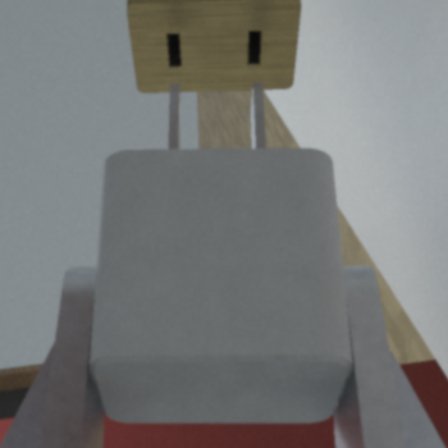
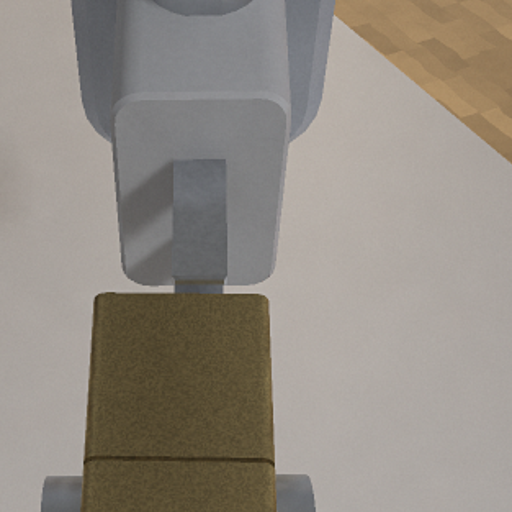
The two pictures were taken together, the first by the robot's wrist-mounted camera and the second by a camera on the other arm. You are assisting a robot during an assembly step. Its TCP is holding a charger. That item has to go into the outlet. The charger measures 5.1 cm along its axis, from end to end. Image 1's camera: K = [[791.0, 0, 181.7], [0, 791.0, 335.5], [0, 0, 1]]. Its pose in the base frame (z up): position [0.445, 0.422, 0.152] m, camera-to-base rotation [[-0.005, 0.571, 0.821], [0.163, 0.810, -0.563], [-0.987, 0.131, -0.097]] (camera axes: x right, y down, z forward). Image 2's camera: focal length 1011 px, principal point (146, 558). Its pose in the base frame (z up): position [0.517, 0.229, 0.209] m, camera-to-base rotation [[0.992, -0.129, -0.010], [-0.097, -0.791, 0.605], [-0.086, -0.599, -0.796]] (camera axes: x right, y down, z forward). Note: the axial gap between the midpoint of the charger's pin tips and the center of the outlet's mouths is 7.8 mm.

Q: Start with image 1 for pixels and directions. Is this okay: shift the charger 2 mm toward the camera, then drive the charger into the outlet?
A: Yes. It's already straight, so go ahead.
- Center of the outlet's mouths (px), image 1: (214, 49)
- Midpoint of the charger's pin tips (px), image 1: (215, 96)
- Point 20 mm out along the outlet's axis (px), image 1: (215, 148)
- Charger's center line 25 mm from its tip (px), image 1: (217, 228)
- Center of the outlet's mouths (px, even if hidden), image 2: (179, 371)
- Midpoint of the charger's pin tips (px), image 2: (198, 319)
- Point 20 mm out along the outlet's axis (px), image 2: (181, 241)
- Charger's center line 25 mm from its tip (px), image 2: (199, 168)
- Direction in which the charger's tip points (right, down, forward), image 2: [-0.03, 0.89, -0.45]
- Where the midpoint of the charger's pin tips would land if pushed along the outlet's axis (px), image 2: (198, 372)
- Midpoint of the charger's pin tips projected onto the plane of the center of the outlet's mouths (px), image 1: (215, 60)
